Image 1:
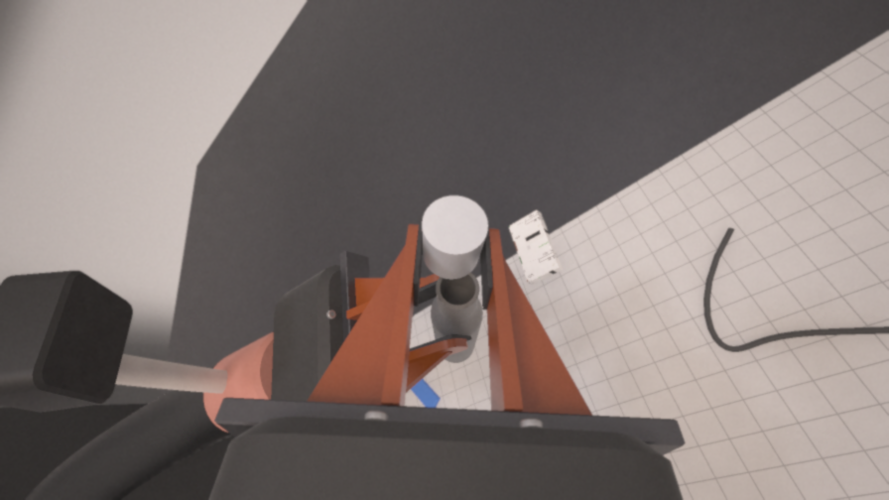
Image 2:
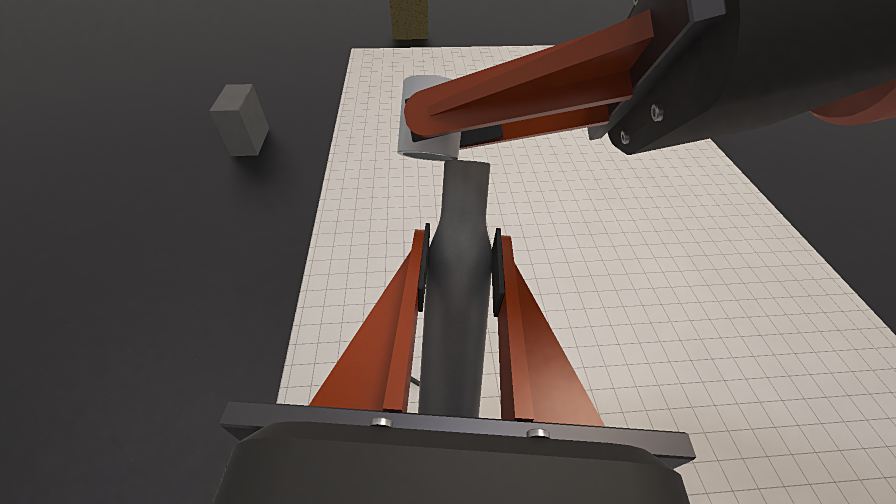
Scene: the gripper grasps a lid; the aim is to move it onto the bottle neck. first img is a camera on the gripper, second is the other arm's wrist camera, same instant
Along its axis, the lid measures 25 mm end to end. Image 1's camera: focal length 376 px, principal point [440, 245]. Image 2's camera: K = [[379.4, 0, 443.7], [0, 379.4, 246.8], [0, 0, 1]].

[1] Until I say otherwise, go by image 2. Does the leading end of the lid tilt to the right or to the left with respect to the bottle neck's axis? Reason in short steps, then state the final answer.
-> Leading end at [427, 156]
10 mm back along its center line: [430, 128]
If it were straight, that would be at [429, 128]
The difference has a component of 0.9 px to the right
At about 2.8 px/mm, that's 0.9 / 2.8 = 0.3 mm
Its back end leans asin(0.3 / 10) = 2° that way, so its leading end points to the left
Final answer: Left
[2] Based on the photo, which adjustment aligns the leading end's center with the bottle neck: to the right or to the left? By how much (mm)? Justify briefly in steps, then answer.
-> Leading end at [427, 156], bottle neck at [467, 162]
Gap along the axis ≈ 0.9 mm
Pushed straight on, it lands at [427, 159]
Its miss has a component of 39.9 px to the left
Scale that way ≈ 2.77 px/mm
Offset = 39.9 / 2.77 = 14.4 mm
Final answer: Right, 14.4 mm
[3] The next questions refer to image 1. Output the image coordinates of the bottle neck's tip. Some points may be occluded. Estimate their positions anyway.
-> [457, 287]
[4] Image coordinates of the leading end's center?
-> [450, 252]
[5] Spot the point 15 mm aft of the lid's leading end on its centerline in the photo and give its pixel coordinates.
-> [453, 236]
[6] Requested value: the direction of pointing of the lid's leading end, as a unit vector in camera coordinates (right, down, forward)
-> [-0.03, 0.41, 0.91]
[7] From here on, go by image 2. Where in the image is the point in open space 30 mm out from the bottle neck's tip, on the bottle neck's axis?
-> [474, 74]
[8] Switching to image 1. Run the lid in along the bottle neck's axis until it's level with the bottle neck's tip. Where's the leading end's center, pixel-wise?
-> [450, 253]
